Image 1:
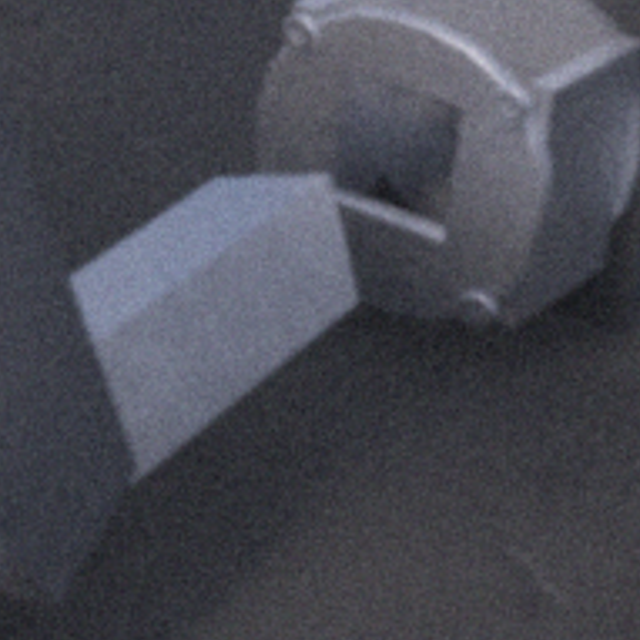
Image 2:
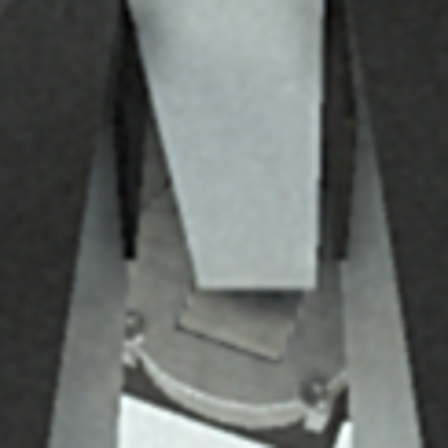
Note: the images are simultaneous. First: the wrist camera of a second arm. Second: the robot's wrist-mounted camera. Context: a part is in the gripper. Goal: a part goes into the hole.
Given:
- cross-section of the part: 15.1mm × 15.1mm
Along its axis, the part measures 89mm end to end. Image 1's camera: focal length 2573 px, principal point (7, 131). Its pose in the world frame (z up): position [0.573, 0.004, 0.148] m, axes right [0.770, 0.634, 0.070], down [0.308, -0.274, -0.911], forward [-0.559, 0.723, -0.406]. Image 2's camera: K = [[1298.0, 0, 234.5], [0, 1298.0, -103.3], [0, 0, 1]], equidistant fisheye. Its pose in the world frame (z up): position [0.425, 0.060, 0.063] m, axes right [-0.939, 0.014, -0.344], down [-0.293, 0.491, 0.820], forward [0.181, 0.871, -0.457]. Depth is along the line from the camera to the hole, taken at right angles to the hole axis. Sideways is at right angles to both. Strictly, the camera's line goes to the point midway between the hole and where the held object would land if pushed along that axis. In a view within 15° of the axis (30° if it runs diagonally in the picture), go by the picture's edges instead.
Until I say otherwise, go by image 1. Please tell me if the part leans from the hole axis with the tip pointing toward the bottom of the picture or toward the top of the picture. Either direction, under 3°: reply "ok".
up
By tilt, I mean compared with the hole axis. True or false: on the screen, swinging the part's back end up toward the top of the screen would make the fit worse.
False
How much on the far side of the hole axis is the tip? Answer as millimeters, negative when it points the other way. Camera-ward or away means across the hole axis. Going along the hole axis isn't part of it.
3.0
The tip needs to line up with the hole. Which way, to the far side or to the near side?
near side
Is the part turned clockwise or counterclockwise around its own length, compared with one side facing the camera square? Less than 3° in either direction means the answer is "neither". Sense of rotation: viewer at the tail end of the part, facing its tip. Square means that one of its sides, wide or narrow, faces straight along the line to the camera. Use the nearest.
clockwise
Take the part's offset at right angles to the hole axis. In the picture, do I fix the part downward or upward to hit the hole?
Fix it upward in the picture.
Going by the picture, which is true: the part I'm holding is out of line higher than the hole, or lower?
lower
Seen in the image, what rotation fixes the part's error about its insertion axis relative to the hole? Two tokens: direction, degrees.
clockwise 20
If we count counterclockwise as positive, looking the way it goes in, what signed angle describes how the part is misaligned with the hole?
20°
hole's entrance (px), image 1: (392, 153)
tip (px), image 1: (286, 238)
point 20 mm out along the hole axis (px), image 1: (298, 203)
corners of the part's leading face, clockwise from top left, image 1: (216, 177), (329, 174), (358, 300), (246, 300)
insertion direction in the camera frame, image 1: [0.63, -0.27, 0.72]
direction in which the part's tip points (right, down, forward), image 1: [0.59, -0.35, 0.73]
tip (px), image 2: (257, 234)
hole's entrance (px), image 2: (246, 294)
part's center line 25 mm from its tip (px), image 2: (250, 164)
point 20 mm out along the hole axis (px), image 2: (245, 264)
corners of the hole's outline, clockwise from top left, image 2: (214, 229), (314, 263), (278, 360), (177, 325)
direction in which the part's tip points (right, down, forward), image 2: [0.05, 0.56, 0.83]
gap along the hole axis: 21.1 mm
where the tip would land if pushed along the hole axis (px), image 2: (257, 269)
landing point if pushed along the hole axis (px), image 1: (385, 184)
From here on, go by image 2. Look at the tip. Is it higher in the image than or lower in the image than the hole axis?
higher
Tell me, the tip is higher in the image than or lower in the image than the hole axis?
higher
